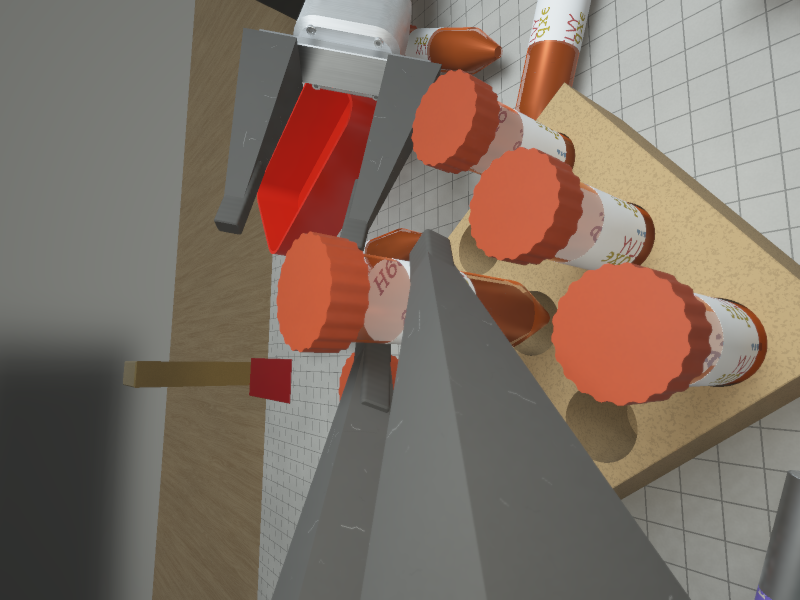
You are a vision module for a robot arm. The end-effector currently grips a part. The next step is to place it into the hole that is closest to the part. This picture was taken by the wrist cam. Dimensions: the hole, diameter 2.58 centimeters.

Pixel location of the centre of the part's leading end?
[543, 318]

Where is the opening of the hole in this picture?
[531, 323]

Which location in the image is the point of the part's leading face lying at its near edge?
[549, 318]

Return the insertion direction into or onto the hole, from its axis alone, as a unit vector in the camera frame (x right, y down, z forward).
[0.79, 0.09, 0.61]

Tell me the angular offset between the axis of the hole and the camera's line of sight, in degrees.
36.5°

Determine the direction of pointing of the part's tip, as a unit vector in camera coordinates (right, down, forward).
[0.79, 0.09, 0.61]

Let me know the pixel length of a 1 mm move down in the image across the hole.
2.5

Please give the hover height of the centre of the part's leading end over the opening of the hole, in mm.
0 mm

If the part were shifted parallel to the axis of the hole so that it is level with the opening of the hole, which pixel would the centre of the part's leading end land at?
[543, 318]

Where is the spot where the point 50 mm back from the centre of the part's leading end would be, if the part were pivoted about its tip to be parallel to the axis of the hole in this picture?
[449, 307]

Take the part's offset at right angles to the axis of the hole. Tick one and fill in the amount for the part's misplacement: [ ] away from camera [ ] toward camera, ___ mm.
Toward camera, 5 mm

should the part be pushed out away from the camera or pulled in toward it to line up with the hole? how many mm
pushed out away from the camera, 5 mm

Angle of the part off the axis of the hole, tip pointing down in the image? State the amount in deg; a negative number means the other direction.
0.0
